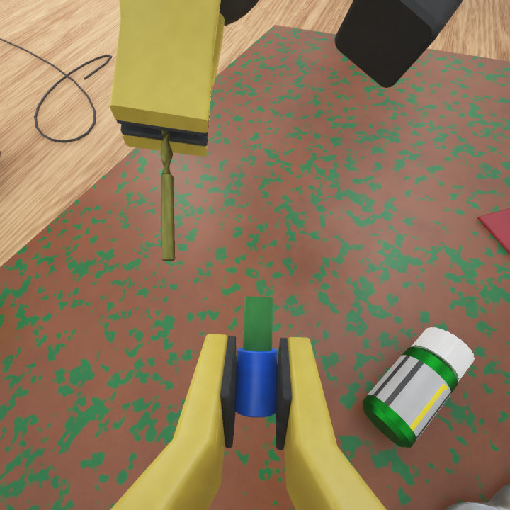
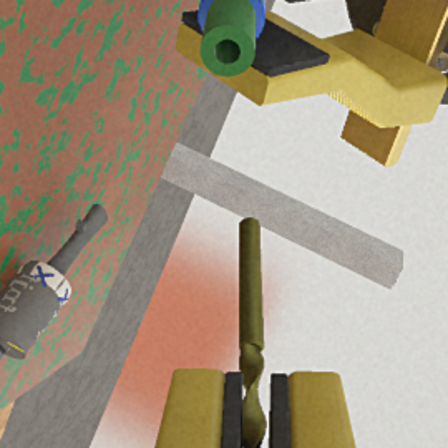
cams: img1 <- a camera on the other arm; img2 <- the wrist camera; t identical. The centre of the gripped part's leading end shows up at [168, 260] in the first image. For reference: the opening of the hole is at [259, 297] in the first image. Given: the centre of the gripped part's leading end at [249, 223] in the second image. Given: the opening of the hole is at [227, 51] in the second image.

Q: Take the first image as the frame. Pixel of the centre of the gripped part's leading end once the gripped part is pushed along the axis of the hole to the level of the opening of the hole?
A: [165, 292]

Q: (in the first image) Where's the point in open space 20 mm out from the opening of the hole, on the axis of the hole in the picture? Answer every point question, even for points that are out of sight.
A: [261, 230]

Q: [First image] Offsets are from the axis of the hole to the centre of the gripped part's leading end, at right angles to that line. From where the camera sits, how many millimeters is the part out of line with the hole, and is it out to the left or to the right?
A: 25.1 mm, to the left

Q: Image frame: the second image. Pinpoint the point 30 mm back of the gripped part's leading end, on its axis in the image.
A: [252, 392]

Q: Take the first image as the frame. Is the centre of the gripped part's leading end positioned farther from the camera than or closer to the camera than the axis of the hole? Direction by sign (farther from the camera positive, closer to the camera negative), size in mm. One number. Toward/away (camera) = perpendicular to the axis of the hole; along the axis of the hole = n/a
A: -4.9

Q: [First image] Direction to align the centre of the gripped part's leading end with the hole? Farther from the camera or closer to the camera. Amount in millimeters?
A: Farther, 4.9 mm

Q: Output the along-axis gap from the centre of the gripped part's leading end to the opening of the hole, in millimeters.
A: 8.4 mm

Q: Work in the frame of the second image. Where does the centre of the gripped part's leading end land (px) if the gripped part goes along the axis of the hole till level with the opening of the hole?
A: [250, 193]

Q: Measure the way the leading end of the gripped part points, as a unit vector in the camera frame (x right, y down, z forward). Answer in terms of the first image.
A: [0.06, 0.99, -0.15]

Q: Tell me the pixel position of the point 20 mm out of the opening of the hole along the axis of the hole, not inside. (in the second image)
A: [219, 116]

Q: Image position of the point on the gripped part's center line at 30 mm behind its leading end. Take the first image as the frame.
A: [166, 154]

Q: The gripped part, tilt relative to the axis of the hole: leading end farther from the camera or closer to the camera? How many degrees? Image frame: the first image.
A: Farther, 2°

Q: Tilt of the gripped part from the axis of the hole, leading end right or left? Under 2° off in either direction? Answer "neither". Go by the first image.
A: Right

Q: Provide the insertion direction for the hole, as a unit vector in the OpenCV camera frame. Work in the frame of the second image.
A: [0.04, -0.56, 0.83]

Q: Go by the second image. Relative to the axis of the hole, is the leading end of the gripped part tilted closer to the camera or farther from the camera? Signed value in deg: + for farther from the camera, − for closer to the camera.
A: -6

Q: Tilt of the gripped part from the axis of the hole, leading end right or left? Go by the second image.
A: Left

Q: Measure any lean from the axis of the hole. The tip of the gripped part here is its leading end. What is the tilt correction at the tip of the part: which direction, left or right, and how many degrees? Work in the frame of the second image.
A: Right, 2°
